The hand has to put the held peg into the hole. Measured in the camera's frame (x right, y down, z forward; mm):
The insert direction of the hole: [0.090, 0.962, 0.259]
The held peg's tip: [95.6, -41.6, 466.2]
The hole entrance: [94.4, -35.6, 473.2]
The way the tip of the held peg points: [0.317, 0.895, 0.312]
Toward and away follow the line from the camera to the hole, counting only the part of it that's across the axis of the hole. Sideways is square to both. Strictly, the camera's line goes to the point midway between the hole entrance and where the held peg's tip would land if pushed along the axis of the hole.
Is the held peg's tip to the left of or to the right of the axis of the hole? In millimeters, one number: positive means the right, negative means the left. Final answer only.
2.8
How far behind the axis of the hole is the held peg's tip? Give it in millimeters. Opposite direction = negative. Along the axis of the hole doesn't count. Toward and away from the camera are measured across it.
-4.8
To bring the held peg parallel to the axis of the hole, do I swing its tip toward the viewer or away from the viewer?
Toward
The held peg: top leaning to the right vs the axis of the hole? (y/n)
No
